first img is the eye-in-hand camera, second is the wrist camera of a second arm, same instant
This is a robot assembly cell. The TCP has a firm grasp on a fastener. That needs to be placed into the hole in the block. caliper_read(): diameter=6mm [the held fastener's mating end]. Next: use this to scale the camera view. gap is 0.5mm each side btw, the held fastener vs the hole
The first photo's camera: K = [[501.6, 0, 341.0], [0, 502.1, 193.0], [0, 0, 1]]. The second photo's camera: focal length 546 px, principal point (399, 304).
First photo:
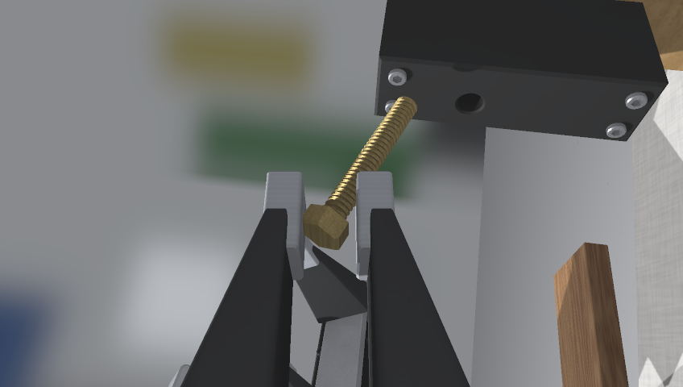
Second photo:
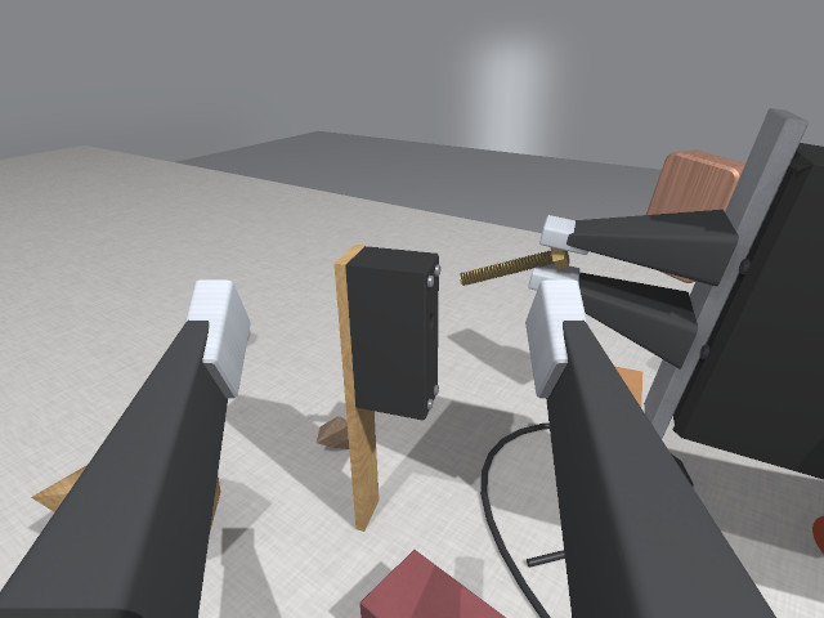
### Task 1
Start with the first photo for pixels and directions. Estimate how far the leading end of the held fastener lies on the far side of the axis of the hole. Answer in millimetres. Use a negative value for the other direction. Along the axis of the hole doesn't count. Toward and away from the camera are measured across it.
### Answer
-10.5

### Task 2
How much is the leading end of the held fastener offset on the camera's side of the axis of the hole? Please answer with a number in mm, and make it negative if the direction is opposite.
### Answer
10.5

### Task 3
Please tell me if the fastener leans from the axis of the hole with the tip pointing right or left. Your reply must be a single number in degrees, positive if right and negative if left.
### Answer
21.4

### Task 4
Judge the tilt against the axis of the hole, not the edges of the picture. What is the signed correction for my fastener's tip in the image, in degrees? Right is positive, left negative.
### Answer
-21.4°
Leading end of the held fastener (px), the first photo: (407, 104)
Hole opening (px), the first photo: (469, 104)
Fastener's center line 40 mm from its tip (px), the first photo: (327, 222)
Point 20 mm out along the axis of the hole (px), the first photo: (470, 160)
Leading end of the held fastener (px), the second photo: (461, 279)
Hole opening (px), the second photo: (431, 321)
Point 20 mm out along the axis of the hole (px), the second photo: (477, 328)
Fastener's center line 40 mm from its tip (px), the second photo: (556, 255)
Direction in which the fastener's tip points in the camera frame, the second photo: [-0.87, 0.21, 0.44]
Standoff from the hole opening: 11.0 mm
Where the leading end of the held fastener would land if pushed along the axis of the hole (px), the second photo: (436, 276)
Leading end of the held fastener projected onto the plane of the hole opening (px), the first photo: (410, 75)

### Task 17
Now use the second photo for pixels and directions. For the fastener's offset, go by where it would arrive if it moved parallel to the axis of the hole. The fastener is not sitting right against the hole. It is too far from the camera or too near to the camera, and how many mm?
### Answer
Too near to the camera, by 0.6 mm.
